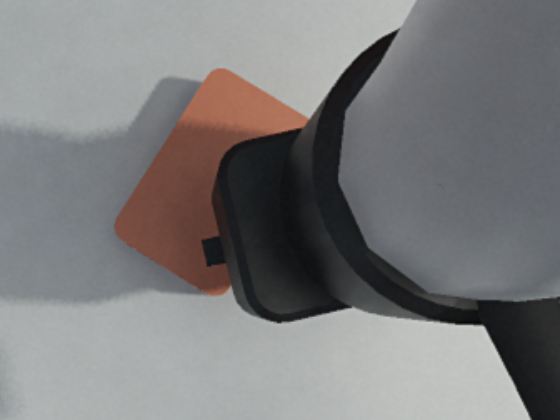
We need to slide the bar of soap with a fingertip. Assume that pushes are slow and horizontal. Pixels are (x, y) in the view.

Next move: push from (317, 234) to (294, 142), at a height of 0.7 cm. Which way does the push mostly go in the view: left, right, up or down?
up

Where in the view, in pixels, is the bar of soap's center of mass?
(217, 184)

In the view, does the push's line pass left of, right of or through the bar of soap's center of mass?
Right of it

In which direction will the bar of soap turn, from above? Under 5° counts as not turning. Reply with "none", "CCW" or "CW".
CCW
